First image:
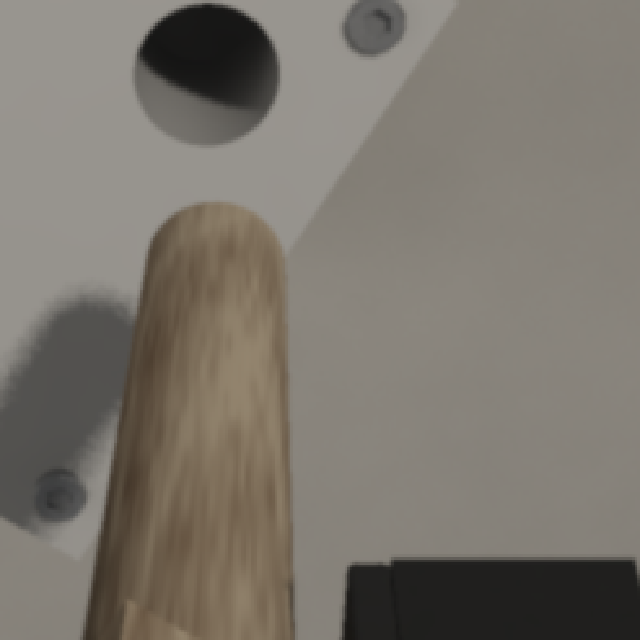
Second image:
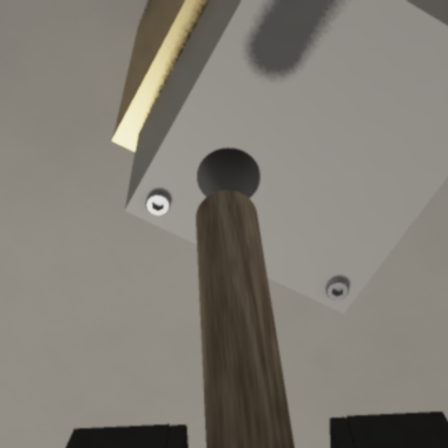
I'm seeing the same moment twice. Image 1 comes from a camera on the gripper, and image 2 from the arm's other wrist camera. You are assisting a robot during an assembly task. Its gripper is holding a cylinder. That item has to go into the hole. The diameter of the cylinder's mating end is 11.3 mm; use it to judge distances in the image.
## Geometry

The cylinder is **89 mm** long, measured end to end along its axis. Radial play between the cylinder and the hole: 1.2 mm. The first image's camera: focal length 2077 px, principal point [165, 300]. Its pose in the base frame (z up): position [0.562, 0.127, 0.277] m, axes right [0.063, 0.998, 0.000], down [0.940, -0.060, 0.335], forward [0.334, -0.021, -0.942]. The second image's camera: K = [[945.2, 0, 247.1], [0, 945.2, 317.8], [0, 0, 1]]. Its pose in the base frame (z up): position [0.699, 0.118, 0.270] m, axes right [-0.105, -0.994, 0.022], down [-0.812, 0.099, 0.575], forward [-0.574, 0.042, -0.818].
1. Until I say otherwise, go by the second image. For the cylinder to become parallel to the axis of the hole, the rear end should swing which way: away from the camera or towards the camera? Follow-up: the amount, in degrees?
away, 1°
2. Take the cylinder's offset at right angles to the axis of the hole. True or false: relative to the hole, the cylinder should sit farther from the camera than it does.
True
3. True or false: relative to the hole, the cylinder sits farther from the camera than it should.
False
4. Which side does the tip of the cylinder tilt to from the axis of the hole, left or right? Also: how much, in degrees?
left, 3°
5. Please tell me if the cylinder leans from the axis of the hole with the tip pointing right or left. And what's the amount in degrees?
left, 3°
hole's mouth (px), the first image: [206, 75]
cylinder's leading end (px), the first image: [215, 268]
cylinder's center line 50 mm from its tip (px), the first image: [195, 551]
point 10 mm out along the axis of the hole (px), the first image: [208, 101]
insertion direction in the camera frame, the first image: [0.00, -0.33, 0.94]
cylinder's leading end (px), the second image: [226, 218]
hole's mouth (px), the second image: [228, 177]
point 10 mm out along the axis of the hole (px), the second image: [228, 198]
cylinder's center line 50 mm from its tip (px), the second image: [244, 390]
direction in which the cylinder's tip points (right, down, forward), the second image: [-0.07, -0.57, 0.82]
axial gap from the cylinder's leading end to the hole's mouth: 3.26 cm
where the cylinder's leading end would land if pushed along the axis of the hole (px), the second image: [225, 142]
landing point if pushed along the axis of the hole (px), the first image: [207, 158]
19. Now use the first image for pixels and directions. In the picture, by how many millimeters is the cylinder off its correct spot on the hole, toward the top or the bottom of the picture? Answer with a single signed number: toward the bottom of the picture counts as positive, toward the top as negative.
+8.1 mm
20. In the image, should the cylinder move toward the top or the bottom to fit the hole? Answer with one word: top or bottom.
top
